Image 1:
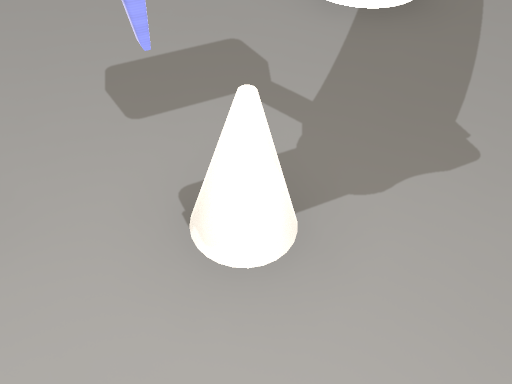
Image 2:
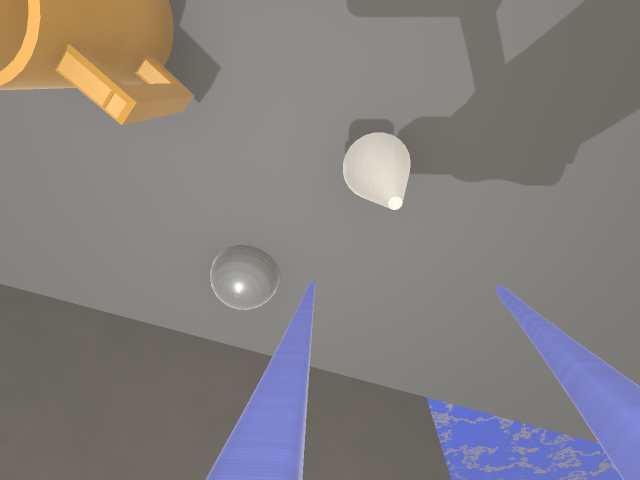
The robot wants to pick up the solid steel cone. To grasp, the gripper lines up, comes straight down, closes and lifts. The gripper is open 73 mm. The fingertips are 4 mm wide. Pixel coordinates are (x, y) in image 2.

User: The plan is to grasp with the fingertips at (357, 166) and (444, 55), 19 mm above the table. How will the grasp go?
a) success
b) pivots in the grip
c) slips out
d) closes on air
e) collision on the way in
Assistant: e
